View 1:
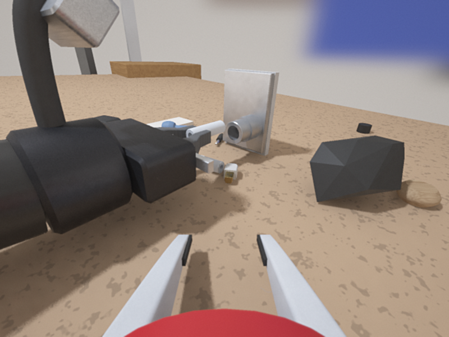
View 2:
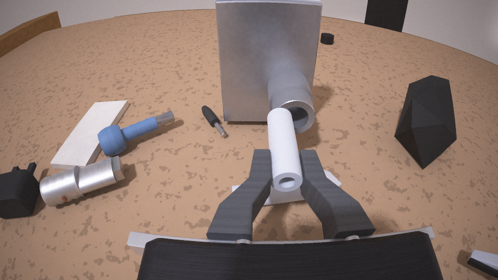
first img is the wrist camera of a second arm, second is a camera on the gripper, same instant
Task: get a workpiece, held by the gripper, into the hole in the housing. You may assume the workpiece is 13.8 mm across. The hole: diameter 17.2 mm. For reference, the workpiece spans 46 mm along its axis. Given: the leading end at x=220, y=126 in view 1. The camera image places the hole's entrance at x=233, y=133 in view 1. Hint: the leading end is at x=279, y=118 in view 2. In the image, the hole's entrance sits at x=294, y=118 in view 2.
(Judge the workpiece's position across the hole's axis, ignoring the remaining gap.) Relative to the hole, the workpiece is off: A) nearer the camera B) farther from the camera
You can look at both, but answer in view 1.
B

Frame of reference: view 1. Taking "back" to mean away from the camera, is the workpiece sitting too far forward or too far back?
too far back

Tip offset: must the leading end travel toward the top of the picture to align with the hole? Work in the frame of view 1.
no

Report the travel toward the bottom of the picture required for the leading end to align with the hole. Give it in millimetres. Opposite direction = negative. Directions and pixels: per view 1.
11

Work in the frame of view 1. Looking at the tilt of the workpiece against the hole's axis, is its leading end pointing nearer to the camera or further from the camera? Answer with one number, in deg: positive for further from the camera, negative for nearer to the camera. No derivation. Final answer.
0

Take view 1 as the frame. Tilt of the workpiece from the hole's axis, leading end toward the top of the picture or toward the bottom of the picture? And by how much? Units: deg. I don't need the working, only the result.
0°
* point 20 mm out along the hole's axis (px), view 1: x=221, y=137
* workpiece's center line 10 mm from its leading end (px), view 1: x=214, y=128
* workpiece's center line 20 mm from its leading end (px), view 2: x=282, y=142
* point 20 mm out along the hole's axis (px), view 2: x=299, y=140
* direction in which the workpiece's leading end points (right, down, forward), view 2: [0.02, -0.66, 0.75]
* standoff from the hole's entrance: 10 mm
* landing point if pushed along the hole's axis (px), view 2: x=278, y=108
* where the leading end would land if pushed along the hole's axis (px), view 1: x=226, y=124

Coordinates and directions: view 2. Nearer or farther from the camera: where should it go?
farther

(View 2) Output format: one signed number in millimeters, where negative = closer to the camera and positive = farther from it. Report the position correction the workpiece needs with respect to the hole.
10
